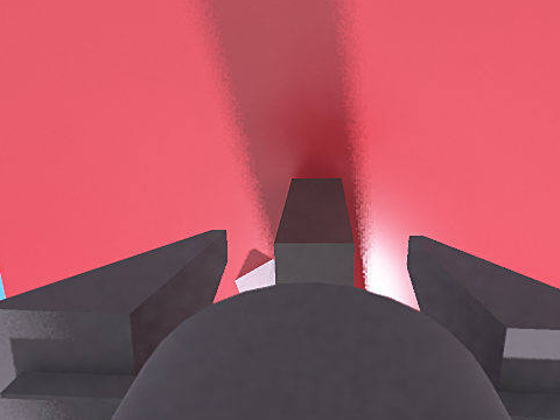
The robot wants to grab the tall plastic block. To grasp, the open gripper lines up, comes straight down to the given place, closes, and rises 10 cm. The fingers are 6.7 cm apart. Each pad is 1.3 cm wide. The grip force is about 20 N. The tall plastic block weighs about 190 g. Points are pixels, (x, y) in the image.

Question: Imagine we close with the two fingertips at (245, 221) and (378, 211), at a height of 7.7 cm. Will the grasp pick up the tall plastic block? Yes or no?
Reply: Yes
